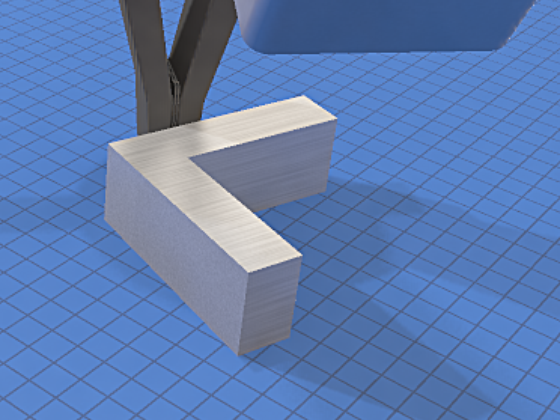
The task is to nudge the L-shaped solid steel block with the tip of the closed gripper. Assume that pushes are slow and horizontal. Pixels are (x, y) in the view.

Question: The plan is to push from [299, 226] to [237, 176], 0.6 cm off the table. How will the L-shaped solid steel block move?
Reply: It slides, and turns counterclockwise by about 25° (seen from above).
